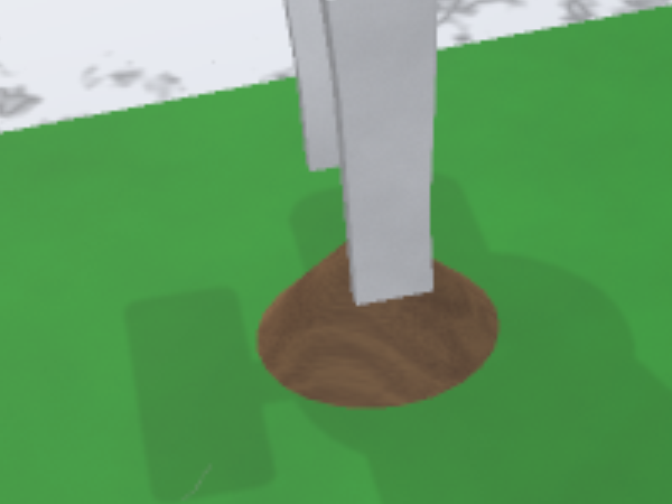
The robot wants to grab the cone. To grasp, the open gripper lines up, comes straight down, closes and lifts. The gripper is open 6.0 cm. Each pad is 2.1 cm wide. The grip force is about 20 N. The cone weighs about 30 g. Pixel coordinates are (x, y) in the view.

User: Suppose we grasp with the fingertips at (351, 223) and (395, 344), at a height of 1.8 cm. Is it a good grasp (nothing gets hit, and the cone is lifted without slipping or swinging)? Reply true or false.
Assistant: false
